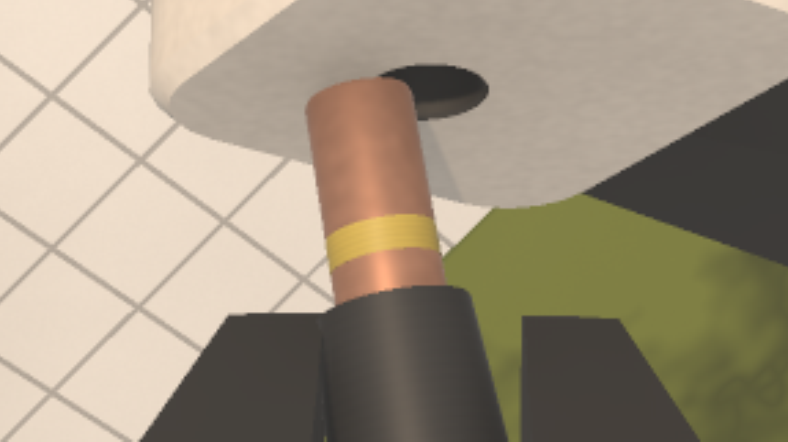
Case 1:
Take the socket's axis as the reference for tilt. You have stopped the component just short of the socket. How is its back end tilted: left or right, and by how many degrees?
Right, 7°
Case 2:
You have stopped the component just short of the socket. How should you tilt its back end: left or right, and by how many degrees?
Left, 7°
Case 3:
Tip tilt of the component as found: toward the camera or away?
As found, the tip is tilted 5° toward the camera.
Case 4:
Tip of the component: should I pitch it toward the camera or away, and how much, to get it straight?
Away, 5°
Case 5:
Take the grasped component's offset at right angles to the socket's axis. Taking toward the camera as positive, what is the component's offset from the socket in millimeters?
1.6 mm
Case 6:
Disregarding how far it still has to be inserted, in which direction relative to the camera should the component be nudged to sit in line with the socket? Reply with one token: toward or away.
away
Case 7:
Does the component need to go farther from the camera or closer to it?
Farther from the camera, by 1.6 mm.
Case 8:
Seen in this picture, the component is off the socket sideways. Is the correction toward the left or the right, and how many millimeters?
Toward the right, 3.1 mm
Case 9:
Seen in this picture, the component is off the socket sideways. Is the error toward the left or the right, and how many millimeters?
Toward the left, 3.1 mm
